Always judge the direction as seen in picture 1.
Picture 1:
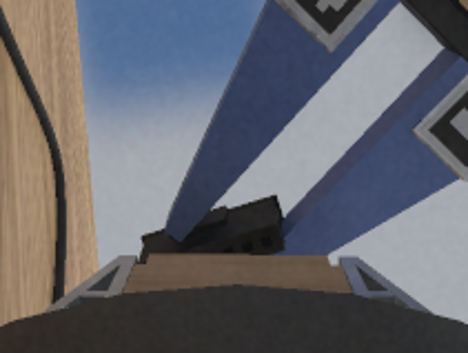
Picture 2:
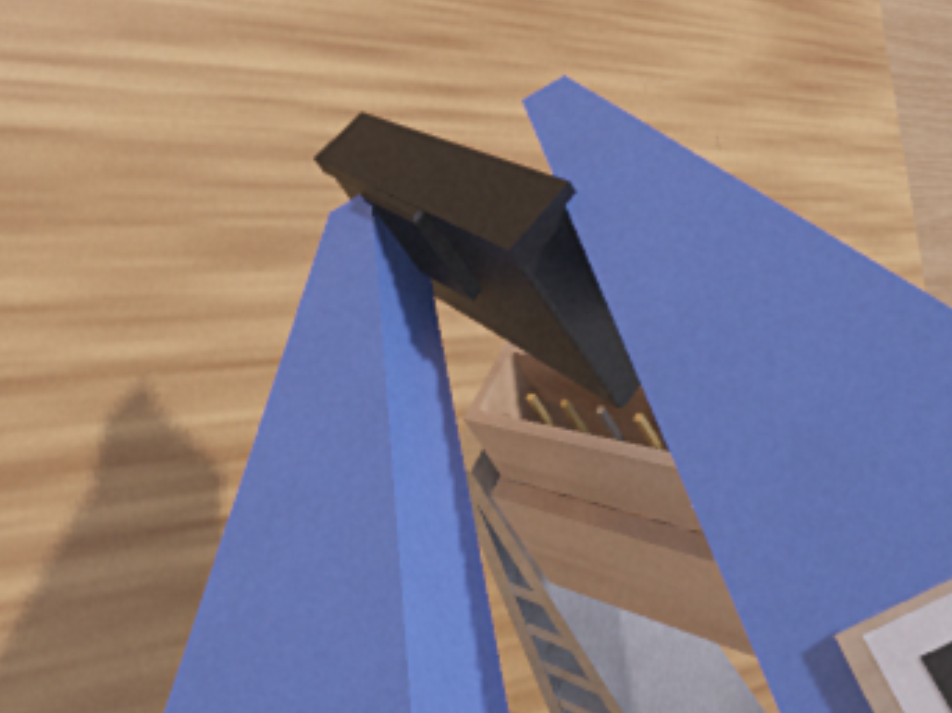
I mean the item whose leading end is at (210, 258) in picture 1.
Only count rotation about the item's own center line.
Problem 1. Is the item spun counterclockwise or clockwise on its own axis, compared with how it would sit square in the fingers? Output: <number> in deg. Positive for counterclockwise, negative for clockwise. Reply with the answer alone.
-30.9
